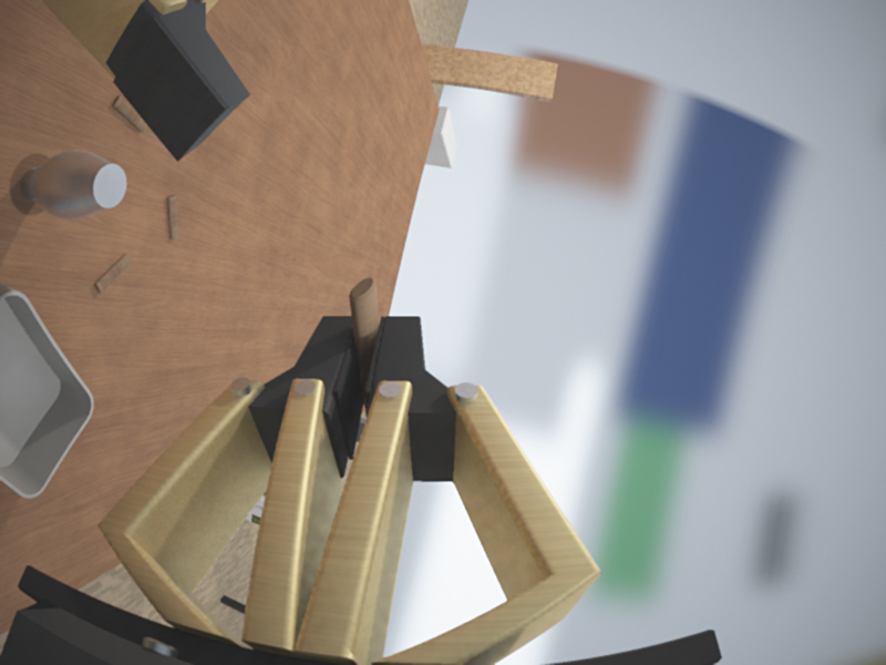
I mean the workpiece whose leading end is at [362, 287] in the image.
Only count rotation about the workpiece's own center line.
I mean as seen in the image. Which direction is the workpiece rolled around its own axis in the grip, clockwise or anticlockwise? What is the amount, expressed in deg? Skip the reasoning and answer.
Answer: 13 degrees clockwise
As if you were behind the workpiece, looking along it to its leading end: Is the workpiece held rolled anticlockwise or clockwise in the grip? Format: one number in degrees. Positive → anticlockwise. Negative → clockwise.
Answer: 13
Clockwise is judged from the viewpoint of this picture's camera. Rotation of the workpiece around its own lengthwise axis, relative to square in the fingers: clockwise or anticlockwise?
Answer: Clockwise
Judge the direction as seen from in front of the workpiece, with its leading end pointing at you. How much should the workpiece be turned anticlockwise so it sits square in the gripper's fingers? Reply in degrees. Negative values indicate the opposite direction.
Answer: 13
